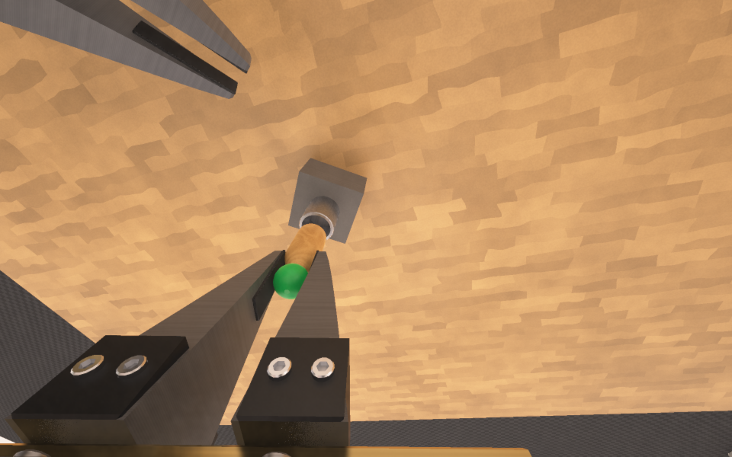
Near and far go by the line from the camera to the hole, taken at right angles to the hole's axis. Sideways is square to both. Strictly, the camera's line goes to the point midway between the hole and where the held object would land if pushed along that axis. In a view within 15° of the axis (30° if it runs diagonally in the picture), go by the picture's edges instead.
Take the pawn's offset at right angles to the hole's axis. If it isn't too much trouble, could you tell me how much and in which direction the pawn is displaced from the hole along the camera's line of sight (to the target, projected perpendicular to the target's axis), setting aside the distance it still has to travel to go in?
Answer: 2.0 mm away from the camera
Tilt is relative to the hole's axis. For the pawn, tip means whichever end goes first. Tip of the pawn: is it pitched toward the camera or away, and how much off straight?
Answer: Away, 11°
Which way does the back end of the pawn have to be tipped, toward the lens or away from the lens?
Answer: Away from the lens
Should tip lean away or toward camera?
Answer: toward
